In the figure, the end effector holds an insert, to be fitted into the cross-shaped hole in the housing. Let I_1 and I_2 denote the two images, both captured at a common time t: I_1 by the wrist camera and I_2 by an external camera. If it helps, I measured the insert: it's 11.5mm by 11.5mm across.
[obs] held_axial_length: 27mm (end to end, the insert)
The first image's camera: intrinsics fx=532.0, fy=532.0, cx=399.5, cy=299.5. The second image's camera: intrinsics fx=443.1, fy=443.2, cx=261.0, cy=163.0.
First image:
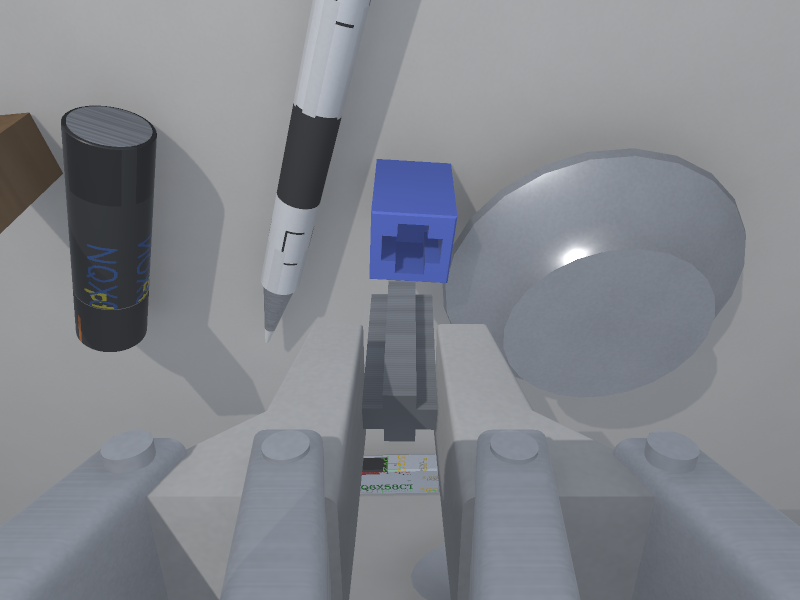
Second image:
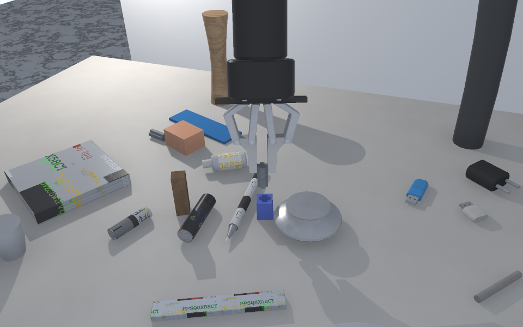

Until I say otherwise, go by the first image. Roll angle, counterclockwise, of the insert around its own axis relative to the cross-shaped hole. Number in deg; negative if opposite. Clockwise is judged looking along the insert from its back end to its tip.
3
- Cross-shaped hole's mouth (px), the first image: [411, 250]
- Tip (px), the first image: [401, 304]
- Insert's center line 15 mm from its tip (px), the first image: [400, 361]
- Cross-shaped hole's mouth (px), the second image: [264, 198]
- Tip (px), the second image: [262, 185]
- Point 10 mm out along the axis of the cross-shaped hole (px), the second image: [264, 191]
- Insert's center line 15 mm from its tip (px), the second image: [262, 174]
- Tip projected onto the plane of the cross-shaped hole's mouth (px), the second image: [263, 198]
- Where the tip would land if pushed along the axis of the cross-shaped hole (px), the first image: [402, 249]
